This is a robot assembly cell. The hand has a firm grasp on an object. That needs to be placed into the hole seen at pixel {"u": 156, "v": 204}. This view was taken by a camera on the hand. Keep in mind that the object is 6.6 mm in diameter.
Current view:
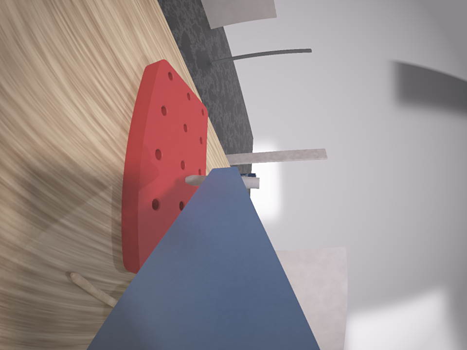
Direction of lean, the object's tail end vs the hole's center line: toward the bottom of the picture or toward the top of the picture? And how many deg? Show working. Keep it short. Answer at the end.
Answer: Tip at [186, 180]
30 mm back along its center line: [234, 182]
If it were straight, that would be at [233, 177]
The difference has a component of 4.2 px toward the bottom of the picture
At about 1.75 px/mm, that's 4.2 / 1.75 = 2.4 mm
Its tail end leans asin(2.4 / 30) = 5° that way, so its tip points toward the top of the picture
Final answer: down, 5°

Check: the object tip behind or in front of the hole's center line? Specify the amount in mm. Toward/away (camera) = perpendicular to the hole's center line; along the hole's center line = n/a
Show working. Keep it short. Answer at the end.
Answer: Tip at [186, 180], hole at [156, 204]
Gap along the axis ≈ 16.6 mm
Pushed straight in, it lands at [165, 181]
Its miss has a component of 9.2 px away from the viewer
Scale that way ≈ 0.93 px/mm
Offset = 9.2 / 0.93 = 9.9 mm
Final answer: behind, 9.9 mm

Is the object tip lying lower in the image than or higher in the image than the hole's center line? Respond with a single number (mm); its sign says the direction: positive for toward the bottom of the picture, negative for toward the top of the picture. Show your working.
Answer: Tip at [186, 180], hole at [156, 204]
Gap along the axis ≈ 16.6 mm
Pushed straight in, it lands at [165, 181]
Its miss has a component of 23.5 px toward the top of the picture
Scale that way ≈ 1.57 px/mm
Offset = 23.5 / 1.57 = 15.0 mm
Final answer: -15.0

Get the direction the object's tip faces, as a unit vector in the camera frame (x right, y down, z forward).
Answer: [-0.98, -0.03, 0.20]

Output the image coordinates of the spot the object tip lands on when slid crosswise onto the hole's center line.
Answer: [178, 205]
